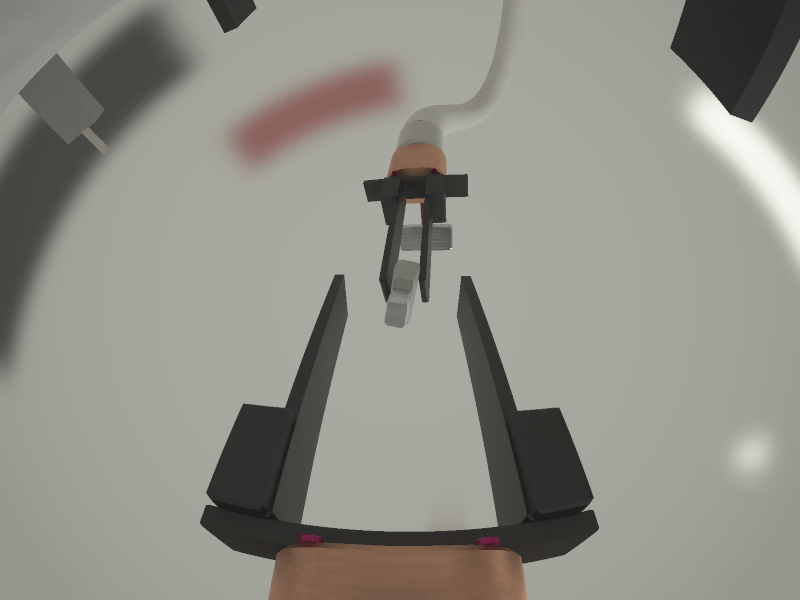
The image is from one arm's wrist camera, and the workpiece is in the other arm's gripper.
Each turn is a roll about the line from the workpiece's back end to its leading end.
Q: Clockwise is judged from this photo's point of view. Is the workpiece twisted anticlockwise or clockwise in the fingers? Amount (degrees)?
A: clockwise, 13 degrees
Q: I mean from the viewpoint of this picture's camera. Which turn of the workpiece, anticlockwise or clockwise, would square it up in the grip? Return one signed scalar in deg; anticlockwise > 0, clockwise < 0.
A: +13
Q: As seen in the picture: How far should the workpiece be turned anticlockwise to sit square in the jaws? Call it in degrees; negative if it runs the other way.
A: +13
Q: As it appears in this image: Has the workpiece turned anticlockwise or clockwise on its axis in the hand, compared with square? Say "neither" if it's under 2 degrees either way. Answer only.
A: clockwise
